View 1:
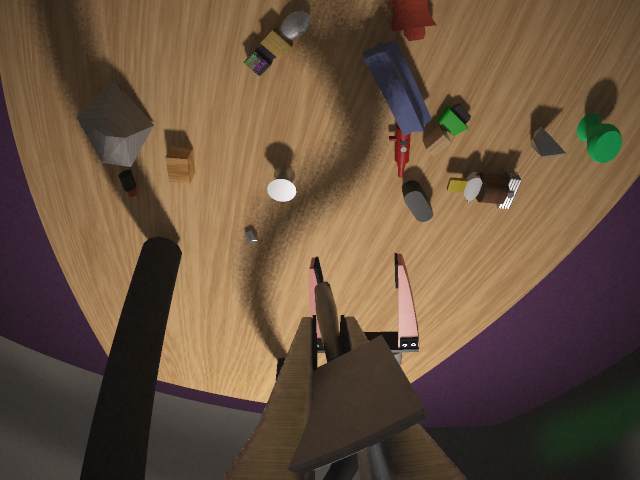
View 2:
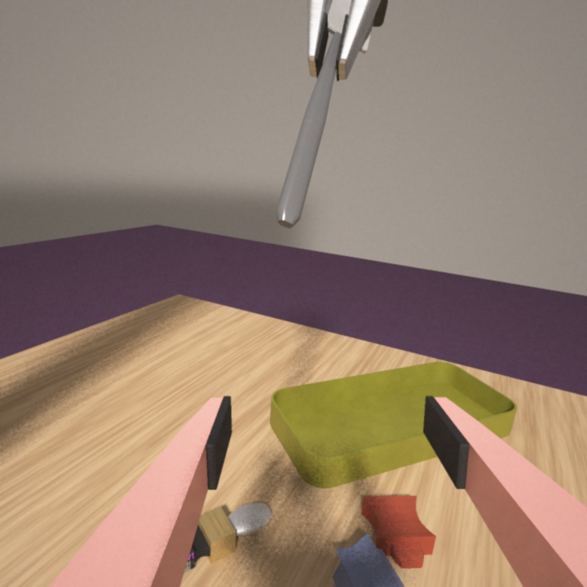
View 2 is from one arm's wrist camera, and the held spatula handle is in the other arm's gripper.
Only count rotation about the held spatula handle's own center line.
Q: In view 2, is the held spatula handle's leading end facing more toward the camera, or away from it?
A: toward
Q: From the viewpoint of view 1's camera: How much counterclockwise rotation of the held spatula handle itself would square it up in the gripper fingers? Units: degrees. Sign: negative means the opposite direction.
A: -29
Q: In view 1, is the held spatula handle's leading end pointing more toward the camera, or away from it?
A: away
